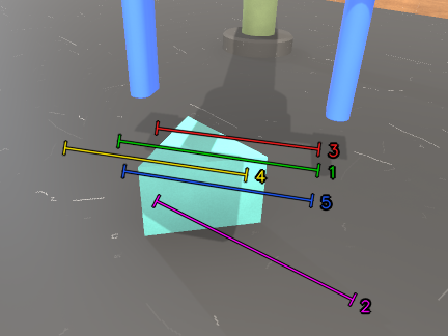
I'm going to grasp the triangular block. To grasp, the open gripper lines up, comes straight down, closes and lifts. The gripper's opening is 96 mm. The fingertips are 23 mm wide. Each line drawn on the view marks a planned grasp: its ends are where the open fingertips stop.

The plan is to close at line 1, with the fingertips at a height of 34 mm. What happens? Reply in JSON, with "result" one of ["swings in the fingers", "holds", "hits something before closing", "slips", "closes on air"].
{"result": "holds"}
